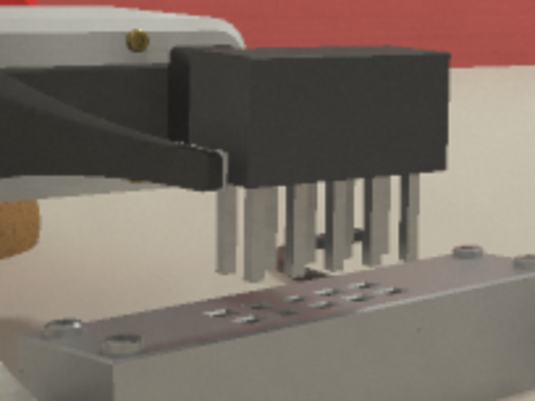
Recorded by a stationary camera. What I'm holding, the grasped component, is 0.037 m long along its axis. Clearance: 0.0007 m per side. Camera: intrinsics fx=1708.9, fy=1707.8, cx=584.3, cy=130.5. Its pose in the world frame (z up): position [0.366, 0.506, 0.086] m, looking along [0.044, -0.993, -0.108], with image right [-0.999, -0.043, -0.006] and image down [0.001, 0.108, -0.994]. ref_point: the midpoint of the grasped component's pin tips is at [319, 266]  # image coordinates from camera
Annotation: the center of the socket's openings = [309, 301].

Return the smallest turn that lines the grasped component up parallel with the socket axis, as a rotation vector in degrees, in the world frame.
[0, 3, 0]

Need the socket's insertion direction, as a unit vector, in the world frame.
[0.00, 0.00, -1.00]

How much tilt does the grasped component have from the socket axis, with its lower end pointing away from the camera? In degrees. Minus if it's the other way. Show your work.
If it were straight, the grasped component would be seen about 79° from end-on
It's seen about 79° from end-on
Its upper end leans 79 - 79 = 0°
Final answer: 0

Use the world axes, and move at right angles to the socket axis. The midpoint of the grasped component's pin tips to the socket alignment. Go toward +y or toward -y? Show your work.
Move to the right ≈ -1.8 mm, along [-0.98, -0.20, 0.00]
Move further from the camera ≈ 14.9 mm, along [0.20, -0.98, 0.00]
y: -1.8 × -0.2 + 14.9 × -0.98 = -14.2 mm
Final answer: -y

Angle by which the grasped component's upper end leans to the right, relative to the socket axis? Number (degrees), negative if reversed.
2

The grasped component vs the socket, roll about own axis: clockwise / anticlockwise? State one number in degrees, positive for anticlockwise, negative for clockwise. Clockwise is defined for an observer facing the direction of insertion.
-3

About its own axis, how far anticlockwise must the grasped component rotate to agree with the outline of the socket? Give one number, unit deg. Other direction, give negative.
3
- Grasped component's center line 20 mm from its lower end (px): [322, 149]
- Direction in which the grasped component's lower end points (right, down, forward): [-0.04, 0.99, 0.11]
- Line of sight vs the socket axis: 78°
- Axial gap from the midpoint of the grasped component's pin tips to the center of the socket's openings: 9.1 mm
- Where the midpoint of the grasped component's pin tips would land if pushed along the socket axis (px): [320, 319]
